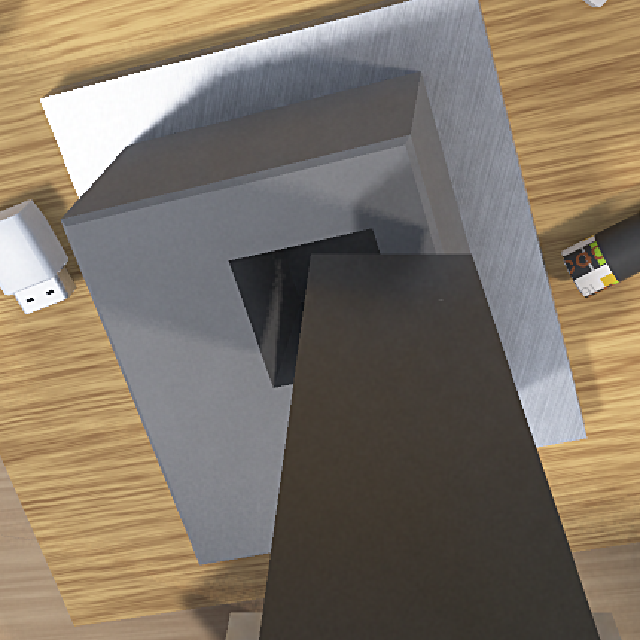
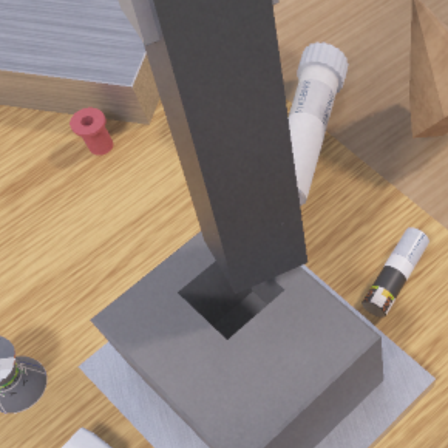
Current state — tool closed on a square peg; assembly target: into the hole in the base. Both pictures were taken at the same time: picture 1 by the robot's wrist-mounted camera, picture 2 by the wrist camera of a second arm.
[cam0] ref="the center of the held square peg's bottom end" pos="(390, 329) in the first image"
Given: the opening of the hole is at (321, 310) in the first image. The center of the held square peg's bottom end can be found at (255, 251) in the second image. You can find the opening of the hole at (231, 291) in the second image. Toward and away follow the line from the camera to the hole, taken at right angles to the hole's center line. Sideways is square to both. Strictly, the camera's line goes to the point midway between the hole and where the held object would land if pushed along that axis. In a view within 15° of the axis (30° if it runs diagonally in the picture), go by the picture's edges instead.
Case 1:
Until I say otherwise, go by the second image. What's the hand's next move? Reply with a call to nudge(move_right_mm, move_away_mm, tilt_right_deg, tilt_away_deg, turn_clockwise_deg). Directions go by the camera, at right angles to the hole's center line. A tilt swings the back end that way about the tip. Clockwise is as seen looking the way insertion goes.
nudge(-15.9, -5.8, -5, -8, -16)
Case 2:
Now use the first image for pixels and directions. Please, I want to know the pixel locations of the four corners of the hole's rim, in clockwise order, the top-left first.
(228, 260), (372, 228), (412, 360), (273, 388)
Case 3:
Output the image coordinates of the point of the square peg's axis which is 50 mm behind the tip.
(399, 437)
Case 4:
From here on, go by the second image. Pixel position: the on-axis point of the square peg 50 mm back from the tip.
(235, 163)
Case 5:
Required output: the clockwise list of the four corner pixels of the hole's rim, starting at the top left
(177, 292), (234, 245), (285, 289), (227, 340)
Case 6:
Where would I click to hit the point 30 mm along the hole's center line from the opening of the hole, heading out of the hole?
(215, 255)
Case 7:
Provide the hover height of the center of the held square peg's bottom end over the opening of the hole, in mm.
13.9 mm
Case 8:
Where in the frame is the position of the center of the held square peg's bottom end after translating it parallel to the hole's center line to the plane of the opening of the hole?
(261, 268)
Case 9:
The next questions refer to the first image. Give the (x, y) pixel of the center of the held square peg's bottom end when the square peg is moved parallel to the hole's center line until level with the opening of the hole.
(395, 299)
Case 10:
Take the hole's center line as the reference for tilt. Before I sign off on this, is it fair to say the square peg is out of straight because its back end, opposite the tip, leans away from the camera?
No
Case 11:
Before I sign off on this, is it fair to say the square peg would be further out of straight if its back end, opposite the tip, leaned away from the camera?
No
